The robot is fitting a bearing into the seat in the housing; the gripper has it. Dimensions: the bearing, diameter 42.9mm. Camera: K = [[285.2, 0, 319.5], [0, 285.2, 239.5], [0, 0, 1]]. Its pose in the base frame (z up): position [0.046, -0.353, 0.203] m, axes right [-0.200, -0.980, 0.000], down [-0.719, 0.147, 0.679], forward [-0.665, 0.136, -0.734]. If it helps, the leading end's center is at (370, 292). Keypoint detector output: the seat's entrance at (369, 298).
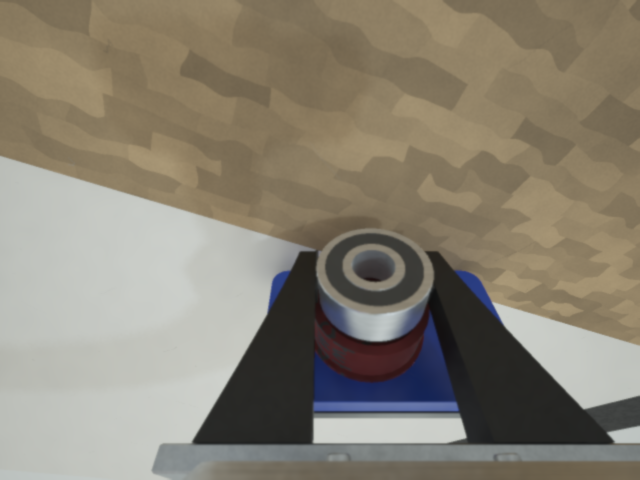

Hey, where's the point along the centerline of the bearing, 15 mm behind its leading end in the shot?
(373, 268)
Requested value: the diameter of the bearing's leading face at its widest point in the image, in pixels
106 px
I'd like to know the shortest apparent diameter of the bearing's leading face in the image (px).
84 px
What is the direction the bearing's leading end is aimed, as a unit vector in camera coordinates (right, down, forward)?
[0.07, 0.73, 0.68]
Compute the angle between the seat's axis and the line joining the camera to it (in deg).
37°
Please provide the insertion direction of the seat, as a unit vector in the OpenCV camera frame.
[0.00, 0.73, 0.68]
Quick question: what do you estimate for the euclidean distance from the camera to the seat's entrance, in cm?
13.0 cm
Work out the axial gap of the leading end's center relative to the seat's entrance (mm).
7.6 mm
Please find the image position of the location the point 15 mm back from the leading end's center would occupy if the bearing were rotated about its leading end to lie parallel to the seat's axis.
(375, 268)
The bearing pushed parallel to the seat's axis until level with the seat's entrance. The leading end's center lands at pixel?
(368, 303)
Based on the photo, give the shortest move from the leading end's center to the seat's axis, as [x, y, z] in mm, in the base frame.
[-0.1, -0.4, -2.3]
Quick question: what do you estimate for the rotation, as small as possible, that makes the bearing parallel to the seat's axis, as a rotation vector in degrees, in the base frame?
[0, 0, -4]
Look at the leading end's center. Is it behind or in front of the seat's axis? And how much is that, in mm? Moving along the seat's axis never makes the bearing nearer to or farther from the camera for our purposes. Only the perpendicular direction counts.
In front, 2.4 mm
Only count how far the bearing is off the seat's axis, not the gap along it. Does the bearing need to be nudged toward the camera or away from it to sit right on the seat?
Away from it
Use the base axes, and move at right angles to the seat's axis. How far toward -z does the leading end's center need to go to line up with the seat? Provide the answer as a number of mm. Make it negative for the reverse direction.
+2.3
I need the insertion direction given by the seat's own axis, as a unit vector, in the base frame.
[-0.98, 0.20, 0.00]
